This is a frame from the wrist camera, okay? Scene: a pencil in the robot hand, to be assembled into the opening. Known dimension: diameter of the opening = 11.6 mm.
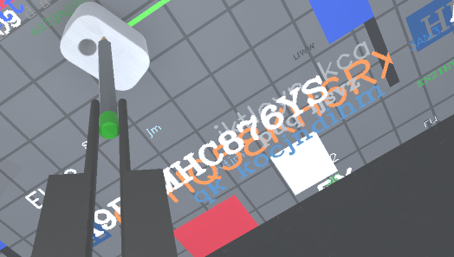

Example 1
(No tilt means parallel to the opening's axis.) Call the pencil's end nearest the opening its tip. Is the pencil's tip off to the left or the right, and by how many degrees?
The left, 3°
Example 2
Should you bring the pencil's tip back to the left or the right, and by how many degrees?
The right, 3°
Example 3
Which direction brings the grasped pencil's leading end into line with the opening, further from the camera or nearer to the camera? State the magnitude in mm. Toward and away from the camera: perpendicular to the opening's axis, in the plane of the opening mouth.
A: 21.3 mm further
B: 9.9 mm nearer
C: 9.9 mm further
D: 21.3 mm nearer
C
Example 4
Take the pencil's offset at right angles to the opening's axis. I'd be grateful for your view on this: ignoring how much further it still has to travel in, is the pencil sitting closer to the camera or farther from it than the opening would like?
closer
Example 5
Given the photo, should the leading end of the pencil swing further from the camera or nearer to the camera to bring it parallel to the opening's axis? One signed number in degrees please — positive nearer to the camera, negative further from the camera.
-1
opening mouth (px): [87, 47]
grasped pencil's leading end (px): [103, 36]
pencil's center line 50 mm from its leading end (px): [105, 68]
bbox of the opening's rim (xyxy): [78, 39, 96, 55]
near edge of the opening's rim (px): [88, 39]
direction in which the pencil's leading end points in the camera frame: [-0.19, -0.50, 0.85]
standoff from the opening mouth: 1.7 mm
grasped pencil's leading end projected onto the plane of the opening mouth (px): [103, 35]
